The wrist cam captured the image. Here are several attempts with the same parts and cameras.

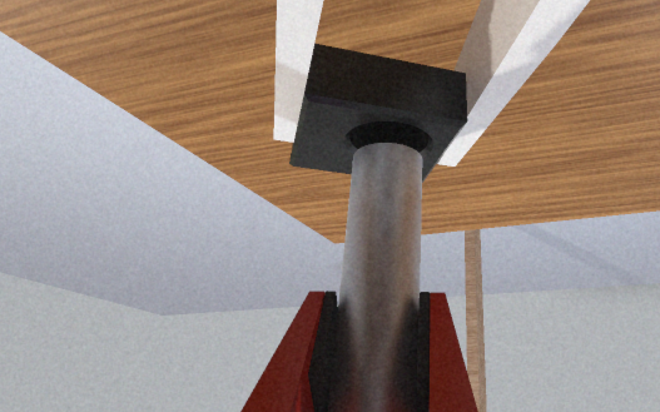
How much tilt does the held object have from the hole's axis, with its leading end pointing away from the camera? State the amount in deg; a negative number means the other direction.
0

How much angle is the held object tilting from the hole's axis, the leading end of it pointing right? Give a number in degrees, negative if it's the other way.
0

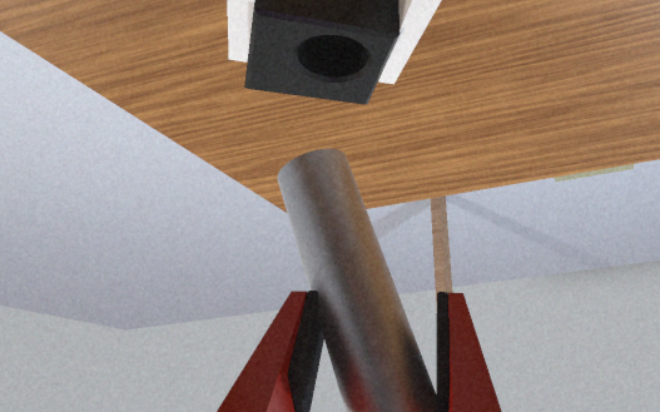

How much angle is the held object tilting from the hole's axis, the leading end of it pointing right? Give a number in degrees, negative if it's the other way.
-19

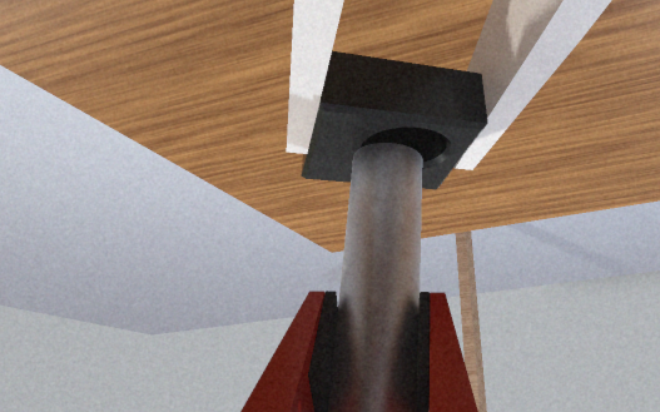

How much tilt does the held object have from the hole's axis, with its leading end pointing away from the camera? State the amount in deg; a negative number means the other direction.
0

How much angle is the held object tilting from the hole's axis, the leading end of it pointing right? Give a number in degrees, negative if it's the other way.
3

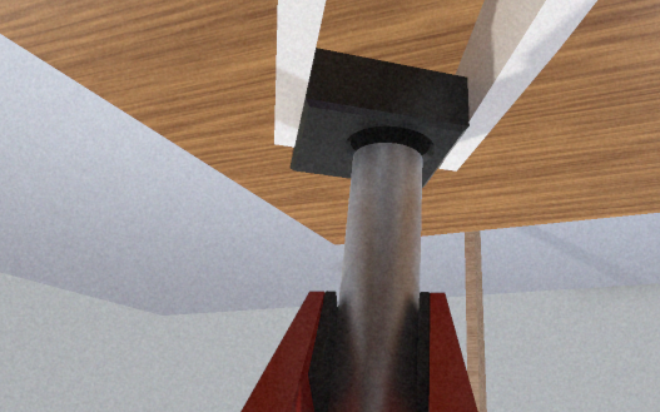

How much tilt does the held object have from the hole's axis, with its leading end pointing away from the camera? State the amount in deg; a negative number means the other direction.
0

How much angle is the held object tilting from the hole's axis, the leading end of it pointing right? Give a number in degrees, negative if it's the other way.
0

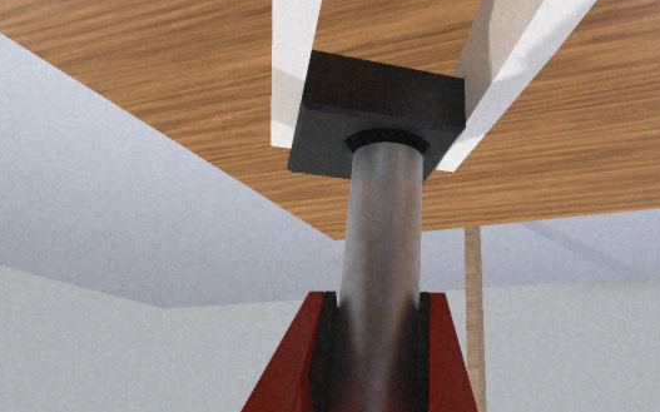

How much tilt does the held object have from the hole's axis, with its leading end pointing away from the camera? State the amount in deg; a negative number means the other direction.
0

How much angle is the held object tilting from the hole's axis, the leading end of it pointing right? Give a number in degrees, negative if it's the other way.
0

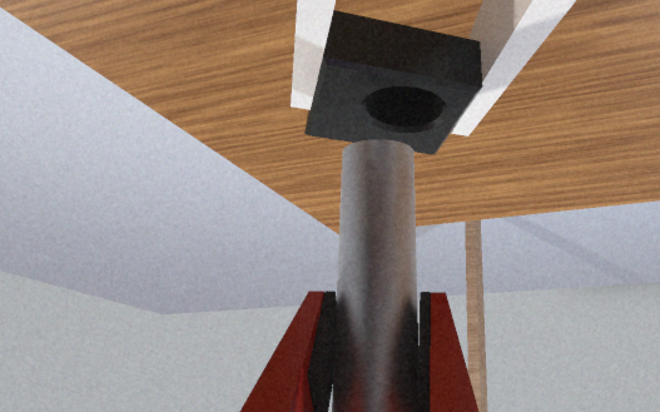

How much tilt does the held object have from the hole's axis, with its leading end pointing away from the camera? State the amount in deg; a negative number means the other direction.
-6

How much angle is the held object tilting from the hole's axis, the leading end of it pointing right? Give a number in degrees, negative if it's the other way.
-3

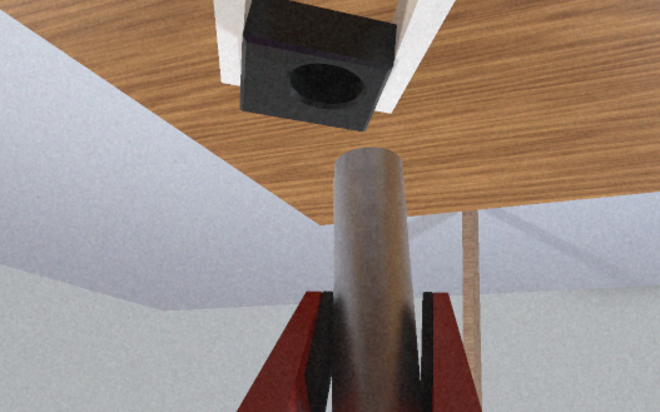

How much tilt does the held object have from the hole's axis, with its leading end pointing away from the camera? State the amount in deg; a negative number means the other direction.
6

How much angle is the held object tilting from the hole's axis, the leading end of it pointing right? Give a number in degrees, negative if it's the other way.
-6

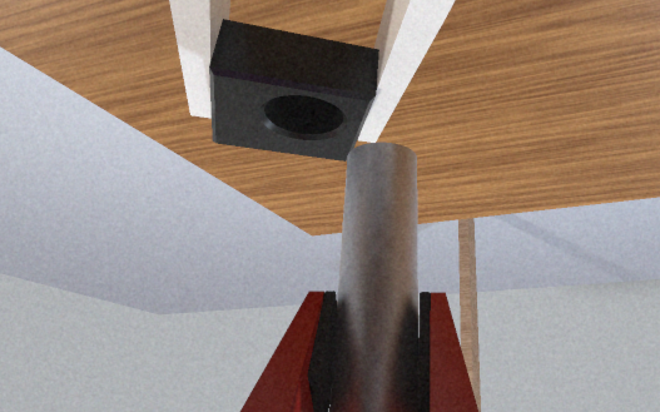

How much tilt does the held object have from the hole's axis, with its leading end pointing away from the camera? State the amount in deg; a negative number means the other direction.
0

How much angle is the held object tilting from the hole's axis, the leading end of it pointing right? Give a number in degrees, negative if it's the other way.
-1
